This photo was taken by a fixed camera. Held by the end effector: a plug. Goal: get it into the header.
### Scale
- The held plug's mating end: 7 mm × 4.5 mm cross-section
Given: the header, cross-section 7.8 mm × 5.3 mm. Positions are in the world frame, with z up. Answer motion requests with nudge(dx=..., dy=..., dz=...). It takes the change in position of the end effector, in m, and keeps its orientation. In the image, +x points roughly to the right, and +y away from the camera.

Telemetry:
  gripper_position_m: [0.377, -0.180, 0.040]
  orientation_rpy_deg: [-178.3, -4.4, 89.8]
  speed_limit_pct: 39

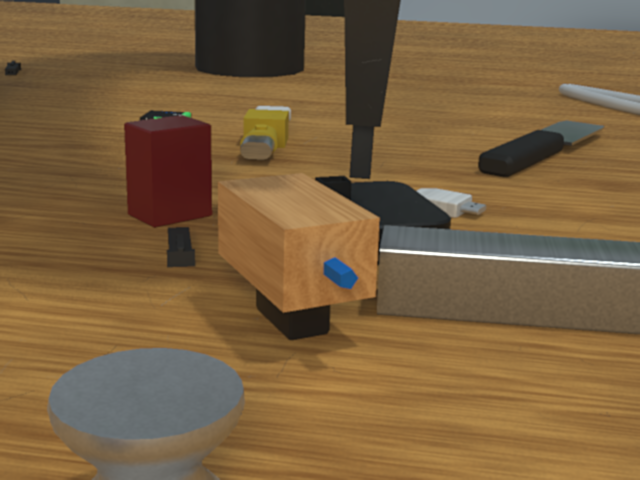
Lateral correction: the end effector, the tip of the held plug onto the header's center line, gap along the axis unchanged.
nudge(dx=-0.009, dy=-0.004, dz=0.000)
